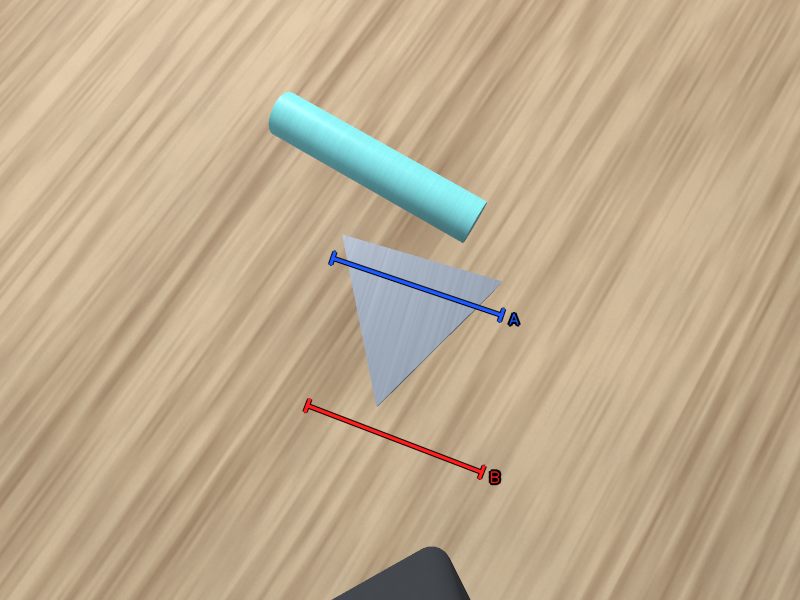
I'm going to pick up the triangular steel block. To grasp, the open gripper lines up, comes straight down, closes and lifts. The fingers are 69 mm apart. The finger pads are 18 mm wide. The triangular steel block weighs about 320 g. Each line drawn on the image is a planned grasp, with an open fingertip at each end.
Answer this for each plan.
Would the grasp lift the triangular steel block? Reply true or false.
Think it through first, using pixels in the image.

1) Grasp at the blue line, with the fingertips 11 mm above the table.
Open fingertips: [332, 258] and [501, 315]
Way in: clear.
The fingers overlap it by 14 mm from their tips.
Width at the pads: 59 mm
Once gripped, the pads press on it head-on.
Weight: about 320 g
Center of mass: [406, 311], 14 mm horizontally from the middle of where it's gripped
The pads can hold that.
Answer: true
